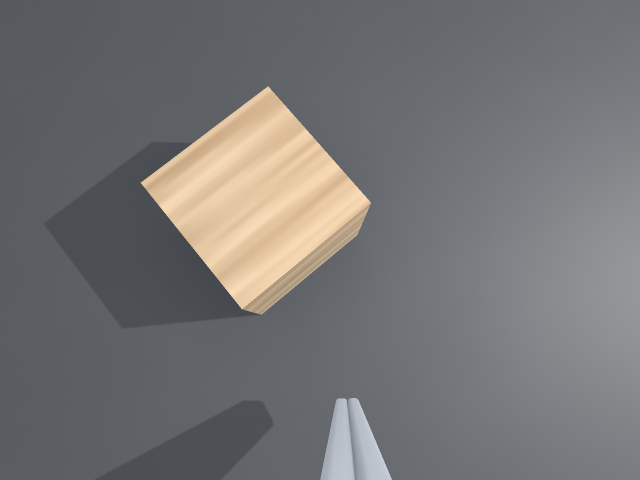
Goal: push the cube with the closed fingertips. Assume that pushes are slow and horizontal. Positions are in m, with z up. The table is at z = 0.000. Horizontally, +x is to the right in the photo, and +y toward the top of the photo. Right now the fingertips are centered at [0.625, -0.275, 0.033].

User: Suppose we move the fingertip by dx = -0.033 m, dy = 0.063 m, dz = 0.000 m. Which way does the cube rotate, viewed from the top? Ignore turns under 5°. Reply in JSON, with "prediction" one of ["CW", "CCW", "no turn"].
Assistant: {"prediction": "CW"}
